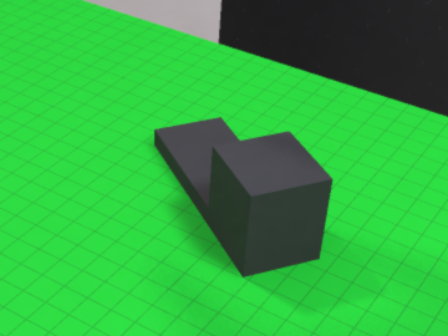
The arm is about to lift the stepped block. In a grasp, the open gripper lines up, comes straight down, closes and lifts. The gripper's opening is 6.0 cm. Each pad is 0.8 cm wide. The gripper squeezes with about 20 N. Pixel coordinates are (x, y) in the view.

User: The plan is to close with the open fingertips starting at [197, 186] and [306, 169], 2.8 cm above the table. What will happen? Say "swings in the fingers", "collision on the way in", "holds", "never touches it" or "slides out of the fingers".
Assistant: holds
